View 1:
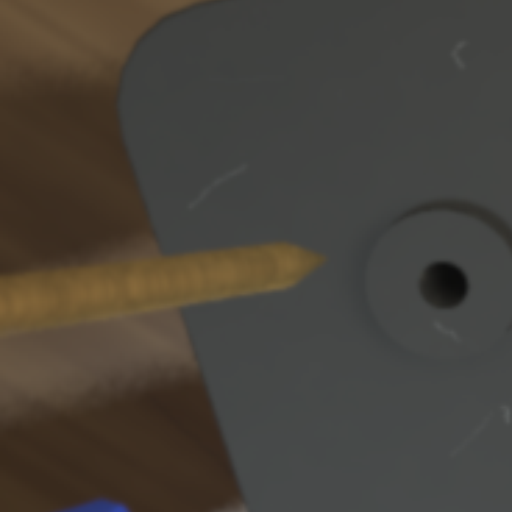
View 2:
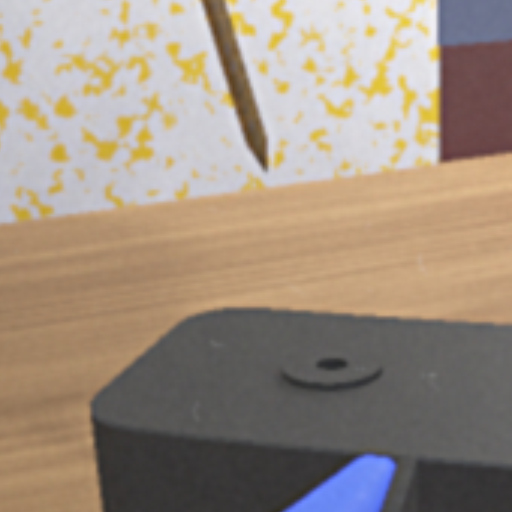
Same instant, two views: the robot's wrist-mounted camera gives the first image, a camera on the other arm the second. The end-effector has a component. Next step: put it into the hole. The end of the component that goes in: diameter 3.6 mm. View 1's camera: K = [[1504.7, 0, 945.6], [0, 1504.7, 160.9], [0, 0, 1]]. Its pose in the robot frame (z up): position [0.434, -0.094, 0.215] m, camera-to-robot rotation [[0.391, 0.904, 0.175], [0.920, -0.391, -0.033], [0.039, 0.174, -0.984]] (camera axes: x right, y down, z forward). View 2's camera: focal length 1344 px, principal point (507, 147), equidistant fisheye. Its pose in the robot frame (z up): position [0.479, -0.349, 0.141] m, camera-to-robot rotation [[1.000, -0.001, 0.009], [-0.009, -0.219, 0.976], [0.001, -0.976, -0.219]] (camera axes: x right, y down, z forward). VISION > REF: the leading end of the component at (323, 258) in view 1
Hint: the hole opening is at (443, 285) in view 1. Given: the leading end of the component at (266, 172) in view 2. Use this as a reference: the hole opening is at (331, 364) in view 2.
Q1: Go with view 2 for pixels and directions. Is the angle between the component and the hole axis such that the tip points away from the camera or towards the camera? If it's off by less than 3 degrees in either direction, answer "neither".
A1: Away
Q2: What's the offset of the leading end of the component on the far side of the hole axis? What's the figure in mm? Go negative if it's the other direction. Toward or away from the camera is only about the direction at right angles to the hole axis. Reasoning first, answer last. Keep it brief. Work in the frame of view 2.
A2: View 2: tip at (266, 172), hole at (331, 364)
View 1: tip at (323, 258), hole at (443, 285)
Let g be the gap along the axis, d the offset away from view 2's camera, and s the offset to the right in view 2
s ≈ -9.0 mm
In view 2 it looks 30.0 mm out along the axis: 0.93 g + 0.37 d + 0.01 s = 30.0
In view 1 it looks 5.4 mm out along the axis: 0.37 g - 0.92 d + 0.14 s = 5.4
Solving: g = 30.4 mm, d = 5.0 mm
=> 5.0
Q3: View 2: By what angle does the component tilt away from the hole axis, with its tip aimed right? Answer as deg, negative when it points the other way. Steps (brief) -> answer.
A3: Tip at (266, 172)
20 mm back along its center line: (228, 52)
If it were straight, that would be at (261, 43)
The difference has a component of 32.7 px left
At about 6.58 px/mm, that's 32.7 / 6.58 = 5.0 mm
Its tail end leans asin(5.0 / 20) = 14° that way, so its tip points right
=> 14
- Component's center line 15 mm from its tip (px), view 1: (199, 277)
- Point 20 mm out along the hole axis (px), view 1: (379, 341)
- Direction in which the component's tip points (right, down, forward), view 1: [0.20, -0.02, 0.98]
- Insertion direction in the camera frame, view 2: [0.00, 0.98, 0.22]
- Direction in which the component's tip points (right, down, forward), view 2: [0.22, 0.90, 0.37]
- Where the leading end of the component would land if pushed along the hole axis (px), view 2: (275, 355)
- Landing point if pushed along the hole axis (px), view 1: (432, 188)
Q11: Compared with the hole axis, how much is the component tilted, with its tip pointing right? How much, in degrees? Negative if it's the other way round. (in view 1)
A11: 14
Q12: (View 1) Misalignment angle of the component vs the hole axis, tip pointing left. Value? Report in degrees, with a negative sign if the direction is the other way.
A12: -14
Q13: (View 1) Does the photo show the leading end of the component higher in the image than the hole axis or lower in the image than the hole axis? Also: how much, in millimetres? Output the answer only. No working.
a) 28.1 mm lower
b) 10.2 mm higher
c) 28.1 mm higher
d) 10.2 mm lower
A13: b
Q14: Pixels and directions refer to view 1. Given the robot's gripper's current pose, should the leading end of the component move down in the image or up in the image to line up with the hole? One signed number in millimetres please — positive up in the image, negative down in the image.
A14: -10.2
